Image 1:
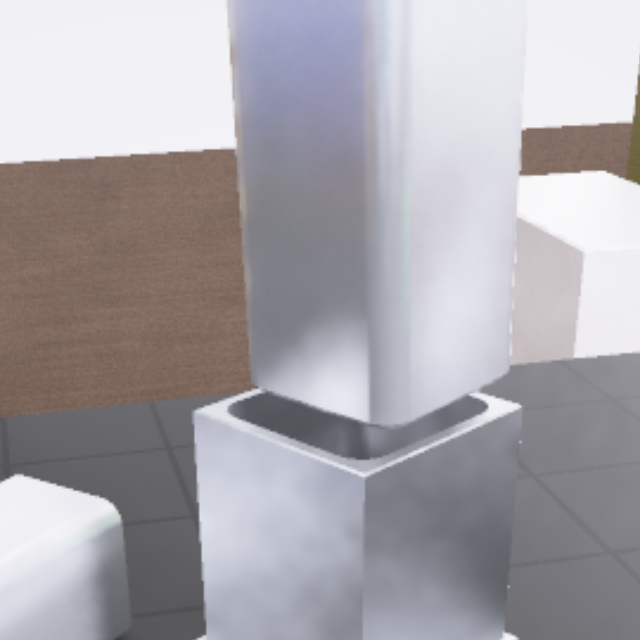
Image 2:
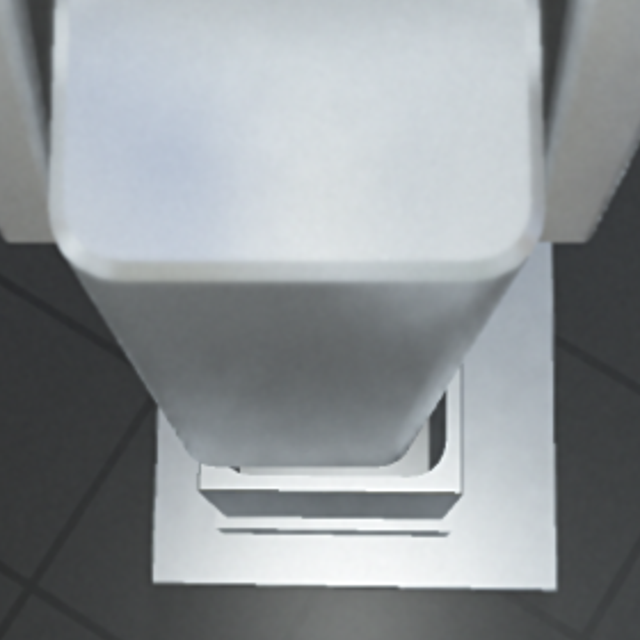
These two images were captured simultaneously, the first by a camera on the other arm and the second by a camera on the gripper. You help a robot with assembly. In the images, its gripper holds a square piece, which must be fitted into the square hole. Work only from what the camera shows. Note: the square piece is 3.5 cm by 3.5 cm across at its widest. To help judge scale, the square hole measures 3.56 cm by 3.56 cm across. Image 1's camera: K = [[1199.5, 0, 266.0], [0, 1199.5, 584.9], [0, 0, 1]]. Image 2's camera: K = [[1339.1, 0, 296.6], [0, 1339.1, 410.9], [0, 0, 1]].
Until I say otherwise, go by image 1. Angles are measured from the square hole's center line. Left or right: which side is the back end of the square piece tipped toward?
Left
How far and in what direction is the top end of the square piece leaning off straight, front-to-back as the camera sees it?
1.7° toward the camera
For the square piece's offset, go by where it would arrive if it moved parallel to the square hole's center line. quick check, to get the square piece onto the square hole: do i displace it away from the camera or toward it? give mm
toward the camera, 4 mm
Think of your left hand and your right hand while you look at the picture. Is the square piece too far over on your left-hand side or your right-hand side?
It's too far over on the right-hand side.
